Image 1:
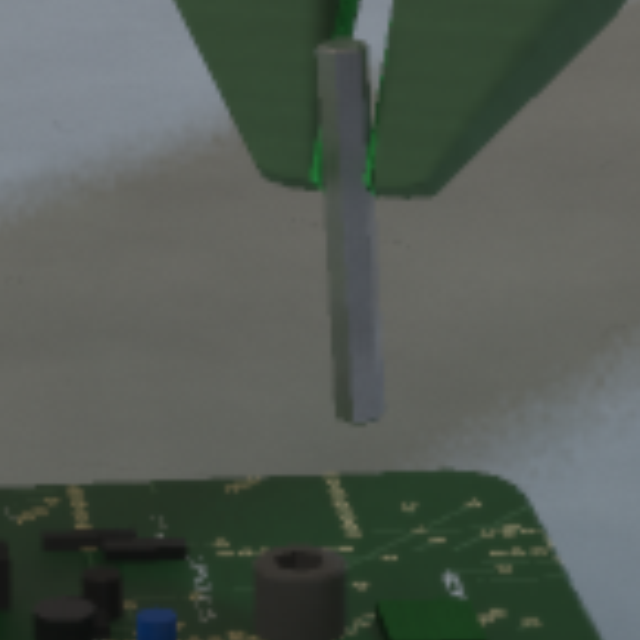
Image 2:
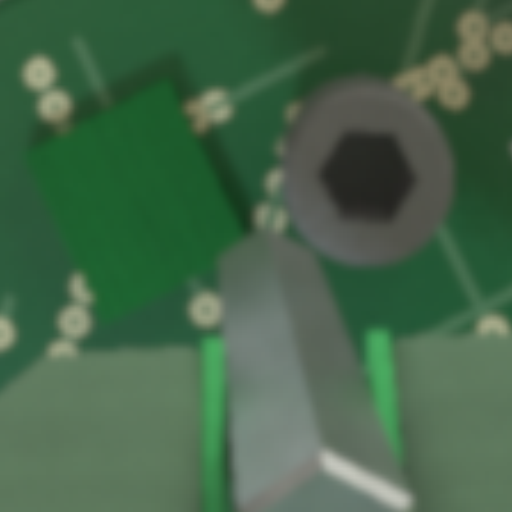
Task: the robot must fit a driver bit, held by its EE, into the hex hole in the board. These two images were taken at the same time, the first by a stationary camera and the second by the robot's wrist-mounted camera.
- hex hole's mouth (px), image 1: [300, 561]
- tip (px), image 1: [360, 416]
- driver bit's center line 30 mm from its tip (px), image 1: [346, 131]
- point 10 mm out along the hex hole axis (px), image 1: [299, 468]
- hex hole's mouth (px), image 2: [367, 177]
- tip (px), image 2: [267, 283]
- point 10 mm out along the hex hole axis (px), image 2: [377, 206]
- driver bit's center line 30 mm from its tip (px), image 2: [306, 462]
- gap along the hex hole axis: 15.3 mm
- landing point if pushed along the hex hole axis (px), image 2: [268, 226]
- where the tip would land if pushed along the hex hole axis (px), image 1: [360, 559]

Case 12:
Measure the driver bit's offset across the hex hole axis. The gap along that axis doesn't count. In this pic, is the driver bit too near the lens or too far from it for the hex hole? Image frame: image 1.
Too far

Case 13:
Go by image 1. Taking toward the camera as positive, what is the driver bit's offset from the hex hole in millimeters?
-0.7 mm

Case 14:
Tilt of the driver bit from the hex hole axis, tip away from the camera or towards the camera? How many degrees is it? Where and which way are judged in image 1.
0 degrees

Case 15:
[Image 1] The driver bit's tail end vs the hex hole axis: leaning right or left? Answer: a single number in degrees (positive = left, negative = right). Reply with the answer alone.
+3

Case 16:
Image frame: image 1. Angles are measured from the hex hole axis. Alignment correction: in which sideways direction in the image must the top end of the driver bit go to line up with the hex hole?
Right
